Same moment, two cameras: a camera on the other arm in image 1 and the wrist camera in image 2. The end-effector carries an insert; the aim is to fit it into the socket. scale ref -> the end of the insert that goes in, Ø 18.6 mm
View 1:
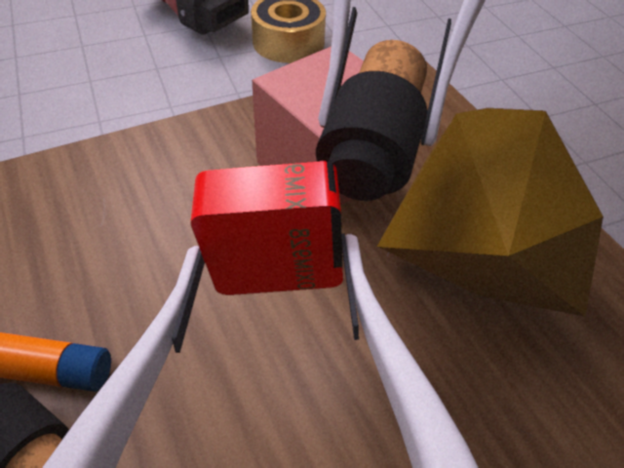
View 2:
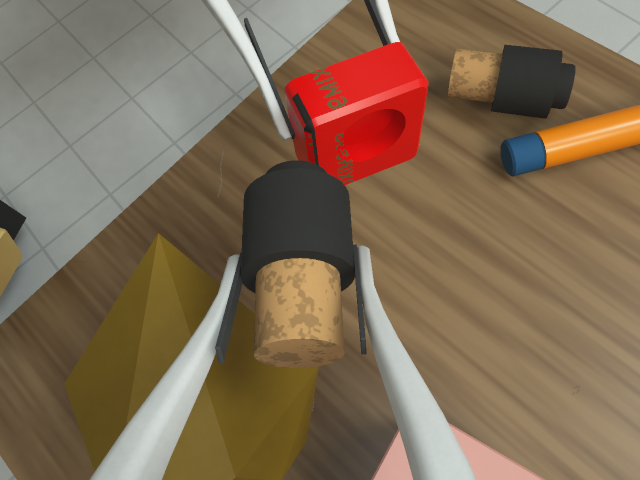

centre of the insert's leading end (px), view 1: (356, 180)
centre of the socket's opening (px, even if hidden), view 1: (268, 201)
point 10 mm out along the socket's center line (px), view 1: (268, 174)
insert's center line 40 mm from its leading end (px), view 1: (389, 85)
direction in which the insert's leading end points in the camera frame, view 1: [-0.30, 0.80, -0.52]
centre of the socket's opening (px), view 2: (371, 136)
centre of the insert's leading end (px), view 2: (296, 180)
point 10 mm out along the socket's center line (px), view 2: (387, 163)
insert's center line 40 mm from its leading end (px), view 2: (298, 317)
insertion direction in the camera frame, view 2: [-0.38, -0.82, 0.43]
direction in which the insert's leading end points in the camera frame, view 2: [-0.03, -0.87, 0.50]
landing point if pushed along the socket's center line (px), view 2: (290, 167)
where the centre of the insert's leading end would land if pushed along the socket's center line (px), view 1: (358, 193)
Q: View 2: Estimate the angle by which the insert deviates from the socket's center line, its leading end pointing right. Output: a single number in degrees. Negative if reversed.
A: 19
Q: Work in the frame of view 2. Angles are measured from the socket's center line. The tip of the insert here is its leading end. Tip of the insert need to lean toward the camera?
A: Yes
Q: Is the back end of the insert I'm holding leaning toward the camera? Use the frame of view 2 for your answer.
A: Yes.
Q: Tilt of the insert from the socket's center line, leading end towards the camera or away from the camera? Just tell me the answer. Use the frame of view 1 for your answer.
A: away
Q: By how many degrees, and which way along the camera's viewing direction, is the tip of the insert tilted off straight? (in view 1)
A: 4° away from the camera
